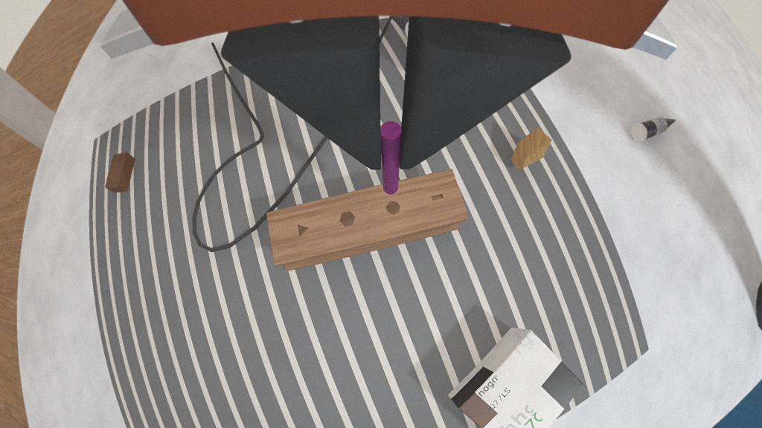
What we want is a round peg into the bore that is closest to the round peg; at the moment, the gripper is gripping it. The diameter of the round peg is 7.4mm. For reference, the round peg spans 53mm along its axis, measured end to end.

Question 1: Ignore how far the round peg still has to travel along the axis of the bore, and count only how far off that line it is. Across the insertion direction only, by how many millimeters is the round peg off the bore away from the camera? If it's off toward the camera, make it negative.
+2.7 mm

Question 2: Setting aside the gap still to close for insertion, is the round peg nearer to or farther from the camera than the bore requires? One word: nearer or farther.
farther

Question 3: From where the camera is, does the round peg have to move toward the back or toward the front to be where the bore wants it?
front

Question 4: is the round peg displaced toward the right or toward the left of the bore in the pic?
toward the left

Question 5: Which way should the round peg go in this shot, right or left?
It should go right.
